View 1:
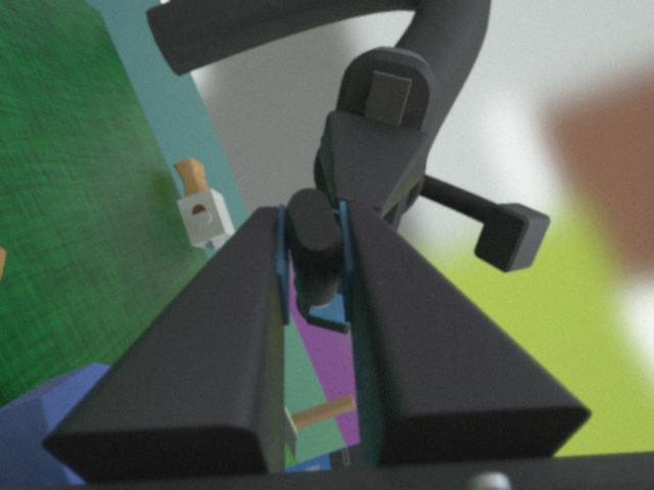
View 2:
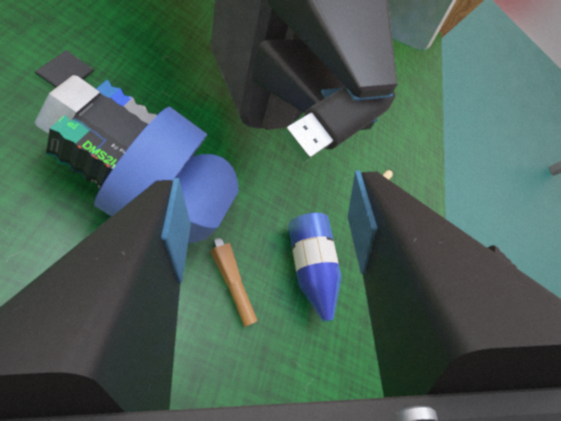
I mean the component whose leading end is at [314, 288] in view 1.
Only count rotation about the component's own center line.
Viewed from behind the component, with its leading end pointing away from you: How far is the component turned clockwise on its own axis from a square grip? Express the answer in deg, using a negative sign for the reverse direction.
-15.8
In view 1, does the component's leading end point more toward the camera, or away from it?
Away
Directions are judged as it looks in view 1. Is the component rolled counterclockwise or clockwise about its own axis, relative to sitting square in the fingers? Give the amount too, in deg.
Counterclockwise, 15.8 degrees
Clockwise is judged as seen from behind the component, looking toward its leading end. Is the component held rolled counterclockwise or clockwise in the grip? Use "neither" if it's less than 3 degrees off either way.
Counterclockwise
